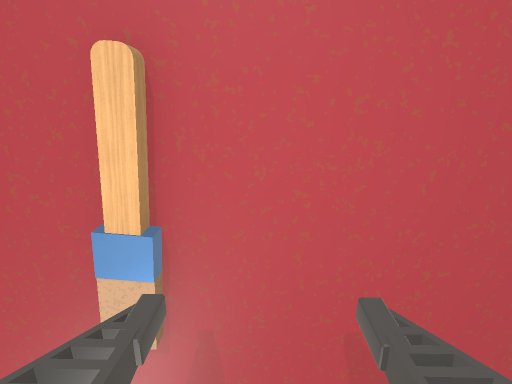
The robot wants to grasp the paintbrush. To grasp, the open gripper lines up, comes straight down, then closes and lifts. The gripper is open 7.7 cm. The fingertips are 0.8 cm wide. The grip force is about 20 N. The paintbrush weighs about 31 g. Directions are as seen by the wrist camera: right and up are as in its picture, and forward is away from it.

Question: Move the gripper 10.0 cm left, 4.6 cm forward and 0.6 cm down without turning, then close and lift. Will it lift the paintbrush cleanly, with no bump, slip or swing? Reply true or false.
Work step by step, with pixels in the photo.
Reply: Open fingertips: [14, 284] and [149, 286]
Their height above the table: 0.4 cm
Way in: a finger hits the paintbrush at [155, 287].
Answer: false

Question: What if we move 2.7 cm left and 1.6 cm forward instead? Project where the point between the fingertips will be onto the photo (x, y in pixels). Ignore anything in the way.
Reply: [201, 292]

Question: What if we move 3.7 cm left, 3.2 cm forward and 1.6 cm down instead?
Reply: [188, 311]
